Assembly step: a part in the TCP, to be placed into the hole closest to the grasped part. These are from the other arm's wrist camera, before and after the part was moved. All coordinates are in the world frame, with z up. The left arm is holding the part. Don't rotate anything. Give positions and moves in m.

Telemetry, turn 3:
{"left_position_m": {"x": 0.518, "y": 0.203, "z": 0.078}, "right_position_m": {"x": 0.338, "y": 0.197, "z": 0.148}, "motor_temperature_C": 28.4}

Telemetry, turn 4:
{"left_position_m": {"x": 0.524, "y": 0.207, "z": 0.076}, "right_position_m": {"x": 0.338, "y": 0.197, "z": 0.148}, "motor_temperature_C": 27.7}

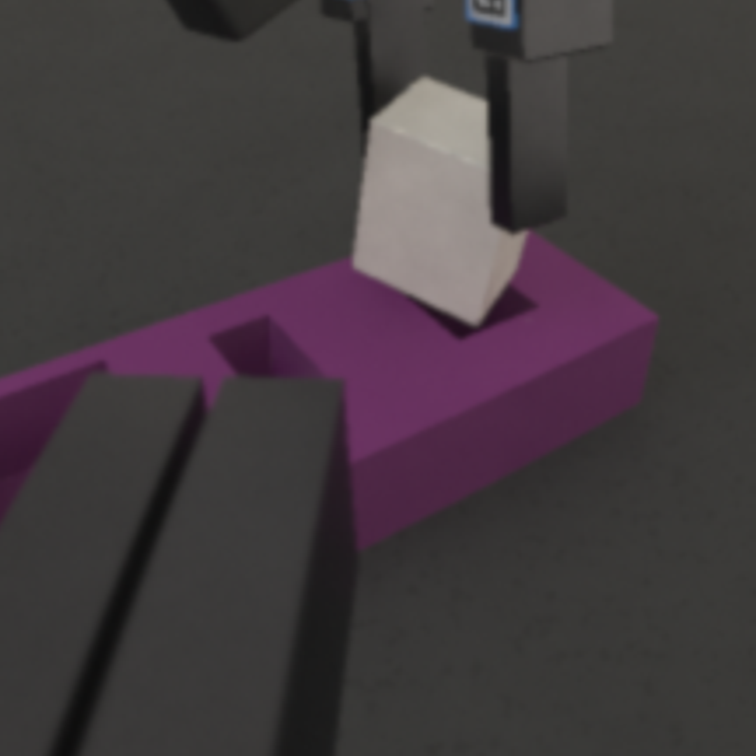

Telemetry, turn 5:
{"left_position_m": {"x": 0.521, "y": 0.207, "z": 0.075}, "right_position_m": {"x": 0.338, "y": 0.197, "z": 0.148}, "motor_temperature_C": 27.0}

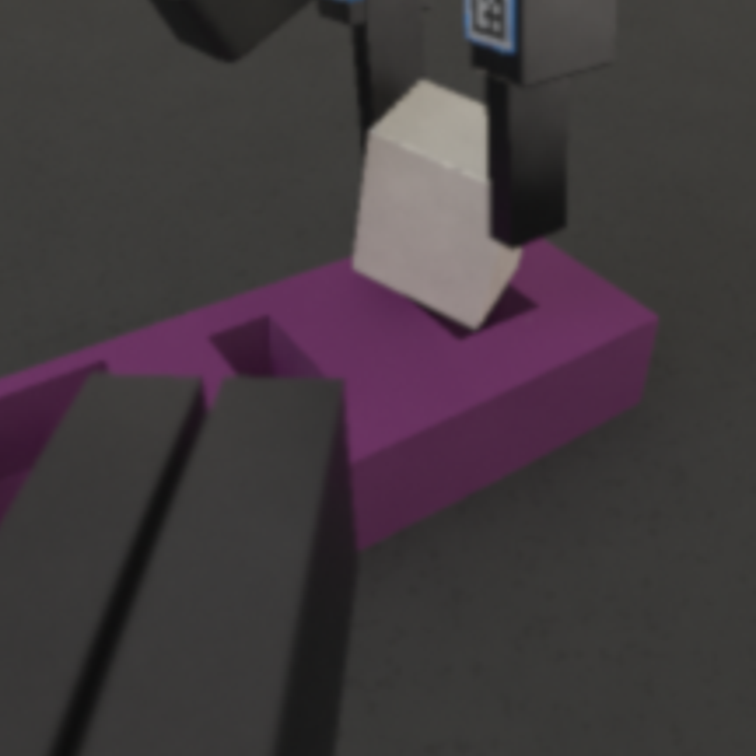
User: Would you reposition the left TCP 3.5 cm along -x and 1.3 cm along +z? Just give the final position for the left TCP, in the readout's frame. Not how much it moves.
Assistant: {"x": 0.486, "y": 0.207, "z": 0.088}
